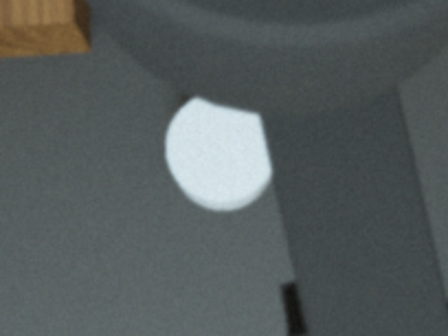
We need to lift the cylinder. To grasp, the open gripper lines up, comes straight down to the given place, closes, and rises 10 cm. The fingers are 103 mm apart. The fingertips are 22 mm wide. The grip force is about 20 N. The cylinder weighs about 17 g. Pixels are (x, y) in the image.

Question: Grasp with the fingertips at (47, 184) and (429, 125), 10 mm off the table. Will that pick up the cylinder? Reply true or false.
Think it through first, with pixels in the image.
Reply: Way in: clear.
The fingers overlap it by 21 mm from their tips.
Width at the pads: 27 mm
Once gripped, the pads press on it head-on.
Weight: about 17 g
Center of mass: (222, 153), 1 mm horizontally from the middle of where it's gripped
The pads can hold that.
Answer: true
